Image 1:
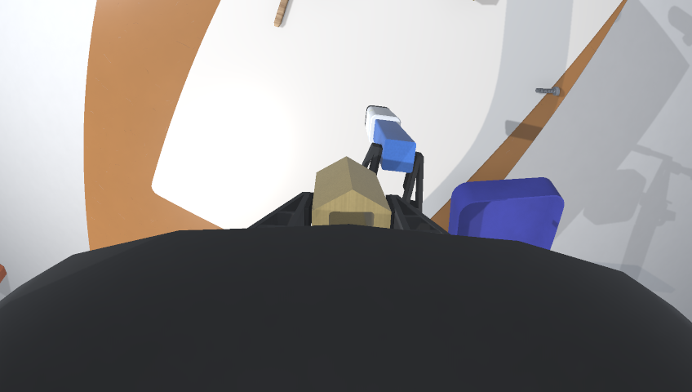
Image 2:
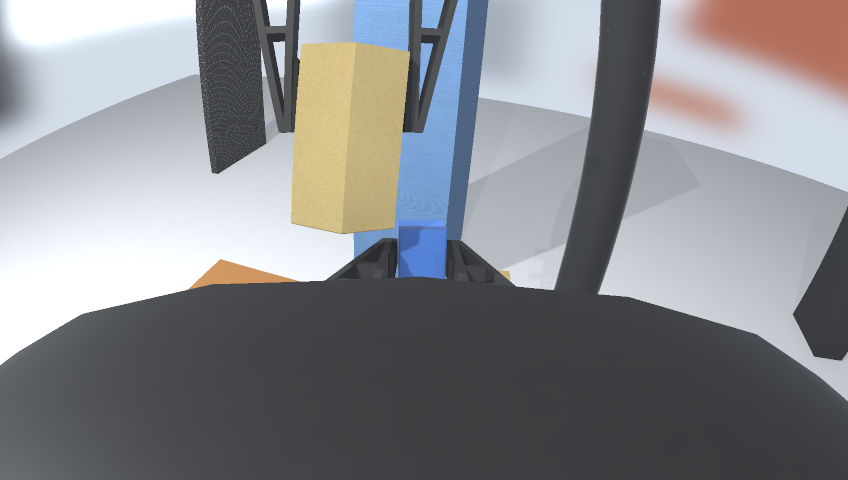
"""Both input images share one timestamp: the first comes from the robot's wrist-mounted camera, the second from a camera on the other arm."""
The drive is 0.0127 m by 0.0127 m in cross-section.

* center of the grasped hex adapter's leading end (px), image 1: (345, 188)
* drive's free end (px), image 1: (398, 156)
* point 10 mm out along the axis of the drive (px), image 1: (402, 161)
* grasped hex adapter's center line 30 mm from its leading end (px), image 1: (349, 219)
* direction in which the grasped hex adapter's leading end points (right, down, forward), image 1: [-0.04, -0.34, 0.94]
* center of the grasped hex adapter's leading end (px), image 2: (343, 219)
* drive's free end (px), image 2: (421, 224)
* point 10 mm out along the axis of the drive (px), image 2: (422, 188)
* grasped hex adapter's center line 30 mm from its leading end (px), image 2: (351, 90)
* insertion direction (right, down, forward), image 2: [-0.03, 0.97, 0.26]
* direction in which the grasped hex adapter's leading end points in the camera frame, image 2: [-0.10, 0.96, 0.27]
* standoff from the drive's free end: 5 mm
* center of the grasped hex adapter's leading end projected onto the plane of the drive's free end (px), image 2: (343, 237)
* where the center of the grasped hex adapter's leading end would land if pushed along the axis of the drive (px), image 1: (345, 185)

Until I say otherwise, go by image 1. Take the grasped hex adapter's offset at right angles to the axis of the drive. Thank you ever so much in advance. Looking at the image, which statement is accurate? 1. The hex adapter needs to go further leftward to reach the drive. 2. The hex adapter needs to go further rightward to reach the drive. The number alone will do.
2

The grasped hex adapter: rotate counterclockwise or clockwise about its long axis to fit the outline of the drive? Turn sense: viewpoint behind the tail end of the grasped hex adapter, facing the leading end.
clockwise

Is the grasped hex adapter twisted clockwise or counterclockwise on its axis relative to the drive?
counterclockwise

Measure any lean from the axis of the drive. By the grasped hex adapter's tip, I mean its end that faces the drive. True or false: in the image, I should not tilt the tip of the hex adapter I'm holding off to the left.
True

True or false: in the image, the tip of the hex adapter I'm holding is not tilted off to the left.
False

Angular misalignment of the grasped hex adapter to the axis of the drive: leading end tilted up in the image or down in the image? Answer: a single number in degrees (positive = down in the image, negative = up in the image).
-1.6

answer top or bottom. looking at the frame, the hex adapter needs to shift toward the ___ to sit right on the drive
top

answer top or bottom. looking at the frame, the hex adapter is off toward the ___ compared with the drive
bottom

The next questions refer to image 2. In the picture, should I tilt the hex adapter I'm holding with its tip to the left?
No

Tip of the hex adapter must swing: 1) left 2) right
2
